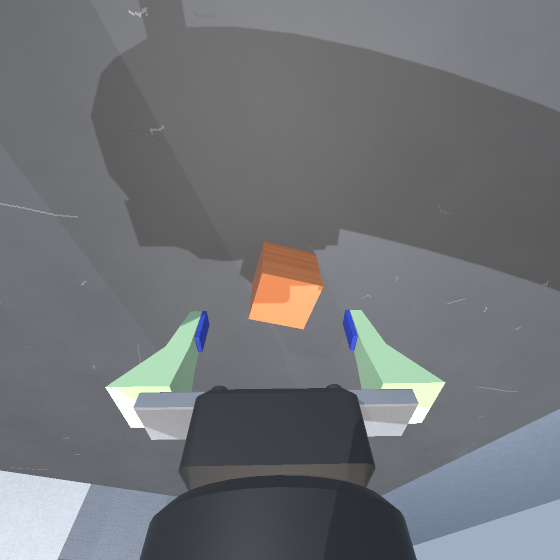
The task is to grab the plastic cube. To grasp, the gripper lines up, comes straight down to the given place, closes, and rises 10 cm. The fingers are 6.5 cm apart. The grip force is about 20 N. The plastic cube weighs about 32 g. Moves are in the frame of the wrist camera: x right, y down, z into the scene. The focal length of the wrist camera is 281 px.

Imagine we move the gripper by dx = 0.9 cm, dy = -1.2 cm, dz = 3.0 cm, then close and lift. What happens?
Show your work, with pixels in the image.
Open fingertips: [236, 289] and [347, 289]
Their height above the table: 1.9 cm
Way in: clear.
The fingers overlap it by 1.4 cm from their tips.
Width at the pads: 3.5 cm
Once gripped, the pads press on it about 10° from head-on.
Weight: about 32 g
Center of mass: [283, 285], 0.2 cm horizontally from the middle of where it's gripped
The pads can hold that.
Answer: It's held firmly, and lifts cleanly.

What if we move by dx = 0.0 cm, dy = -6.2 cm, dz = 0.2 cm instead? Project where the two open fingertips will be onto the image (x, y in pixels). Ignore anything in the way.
[209, 190] and [342, 189]
